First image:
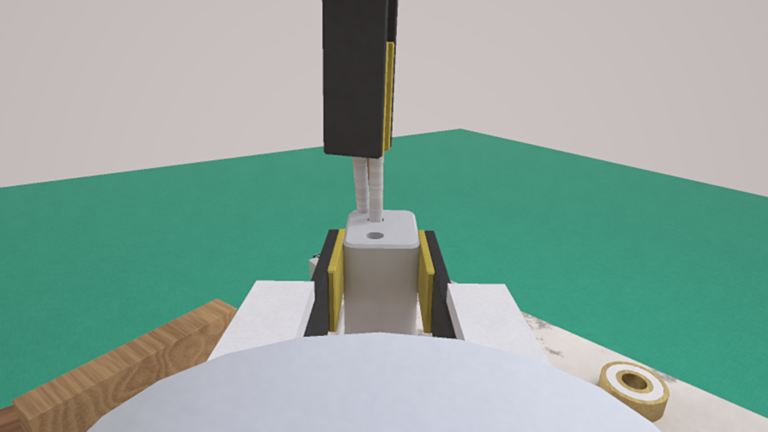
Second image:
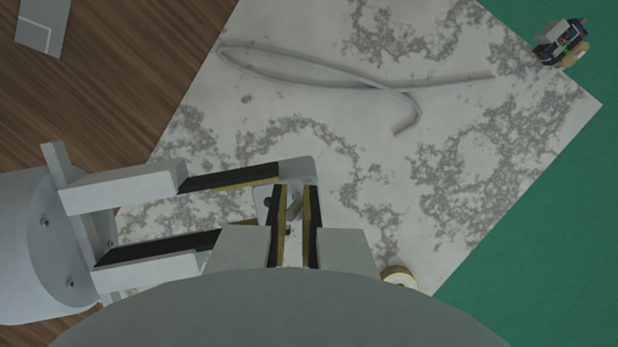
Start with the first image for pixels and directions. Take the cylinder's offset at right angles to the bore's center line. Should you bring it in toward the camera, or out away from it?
In toward the camera
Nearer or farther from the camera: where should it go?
nearer
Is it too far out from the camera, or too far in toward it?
Too far out from the camera, 23 mm.
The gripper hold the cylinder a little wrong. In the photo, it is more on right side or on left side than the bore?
Left side
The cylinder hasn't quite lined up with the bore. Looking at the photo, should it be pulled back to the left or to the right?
It should be pulled back to the right.
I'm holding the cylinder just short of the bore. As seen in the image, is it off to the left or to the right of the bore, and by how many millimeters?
To the left, 4 mm
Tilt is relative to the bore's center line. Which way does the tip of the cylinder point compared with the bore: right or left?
Right
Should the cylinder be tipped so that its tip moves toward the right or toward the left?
Its tip should move toward the left.
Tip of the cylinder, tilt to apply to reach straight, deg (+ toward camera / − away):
14°
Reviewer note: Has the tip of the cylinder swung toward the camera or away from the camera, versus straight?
The tip has swung 14° away from the camera.
